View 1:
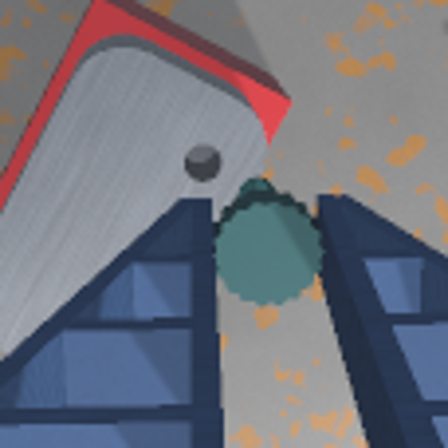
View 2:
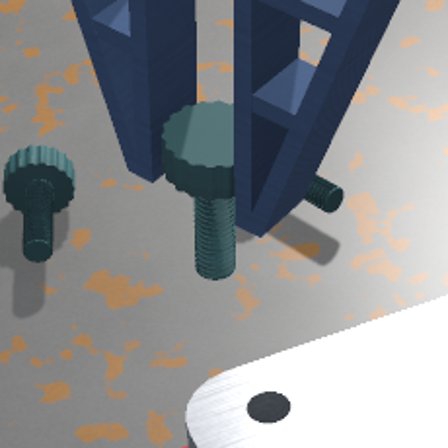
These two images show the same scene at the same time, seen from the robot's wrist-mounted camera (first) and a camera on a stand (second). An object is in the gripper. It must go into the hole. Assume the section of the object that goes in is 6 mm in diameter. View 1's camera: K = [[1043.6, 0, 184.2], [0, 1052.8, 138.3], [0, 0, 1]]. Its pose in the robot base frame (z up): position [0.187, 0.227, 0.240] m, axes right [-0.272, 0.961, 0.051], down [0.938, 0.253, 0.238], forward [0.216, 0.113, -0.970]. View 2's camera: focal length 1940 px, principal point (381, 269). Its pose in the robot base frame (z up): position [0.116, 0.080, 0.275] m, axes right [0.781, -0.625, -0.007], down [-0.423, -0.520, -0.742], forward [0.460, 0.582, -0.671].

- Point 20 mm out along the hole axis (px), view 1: (211, 196)
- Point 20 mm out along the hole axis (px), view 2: (262, 312)
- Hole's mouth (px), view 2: (268, 407)
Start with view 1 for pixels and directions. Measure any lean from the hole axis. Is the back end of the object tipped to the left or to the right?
left
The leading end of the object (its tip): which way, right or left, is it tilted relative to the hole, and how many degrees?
Right, 4°
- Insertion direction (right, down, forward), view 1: [-0.05, -0.24, 0.97]
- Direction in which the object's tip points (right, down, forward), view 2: [-0.06, 0.73, 0.68]
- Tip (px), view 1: (257, 194)
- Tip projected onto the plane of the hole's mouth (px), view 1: (238, 150)
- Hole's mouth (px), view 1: (203, 163)
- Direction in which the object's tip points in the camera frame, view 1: [0.01, -0.26, 0.97]
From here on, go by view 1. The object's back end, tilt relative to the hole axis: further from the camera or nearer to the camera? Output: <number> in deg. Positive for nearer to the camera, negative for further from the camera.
0
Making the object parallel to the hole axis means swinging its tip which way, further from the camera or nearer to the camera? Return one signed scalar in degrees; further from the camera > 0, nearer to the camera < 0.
0
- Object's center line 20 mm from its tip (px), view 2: (214, 160)
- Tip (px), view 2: (215, 267)
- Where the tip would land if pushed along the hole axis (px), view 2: (226, 398)
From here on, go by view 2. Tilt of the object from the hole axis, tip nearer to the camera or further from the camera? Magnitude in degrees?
Further, 1 degree
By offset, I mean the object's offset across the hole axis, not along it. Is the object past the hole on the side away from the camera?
Yes
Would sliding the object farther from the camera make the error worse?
Yes
